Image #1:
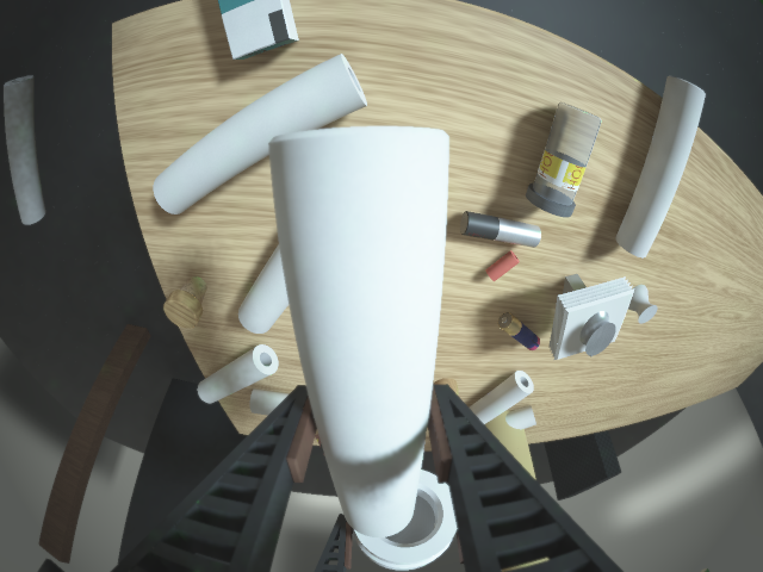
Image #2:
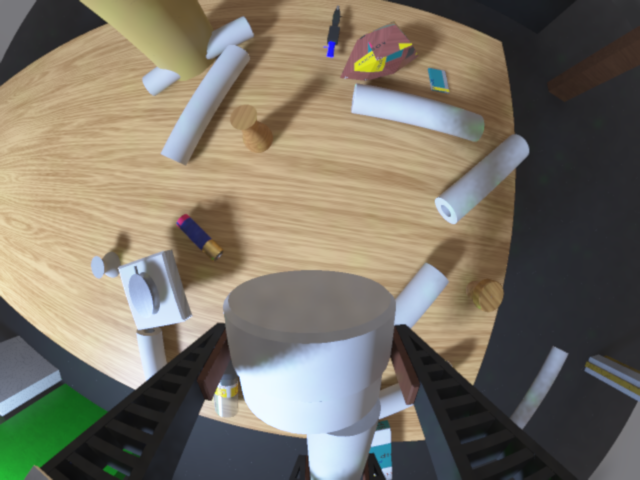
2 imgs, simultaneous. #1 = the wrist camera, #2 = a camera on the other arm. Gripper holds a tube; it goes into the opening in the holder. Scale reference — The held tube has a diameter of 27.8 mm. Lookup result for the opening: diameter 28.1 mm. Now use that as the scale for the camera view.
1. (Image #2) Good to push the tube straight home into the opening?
No. Swing the tube's back end 6.9° toward the camera, pivoting on its tip. Move the tube 11.3 mm left and 0.6 mm toward the camera. Then guide it straight in.
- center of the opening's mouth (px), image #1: [405, 513]
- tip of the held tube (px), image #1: [378, 506]
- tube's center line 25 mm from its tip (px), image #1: [376, 479]
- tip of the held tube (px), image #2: [343, 405]
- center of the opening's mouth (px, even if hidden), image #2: [311, 382]
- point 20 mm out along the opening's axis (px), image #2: [312, 419]
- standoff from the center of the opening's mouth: 12.5 mm
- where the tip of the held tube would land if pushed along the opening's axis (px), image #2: [344, 381]
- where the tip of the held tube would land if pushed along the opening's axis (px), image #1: [379, 513]
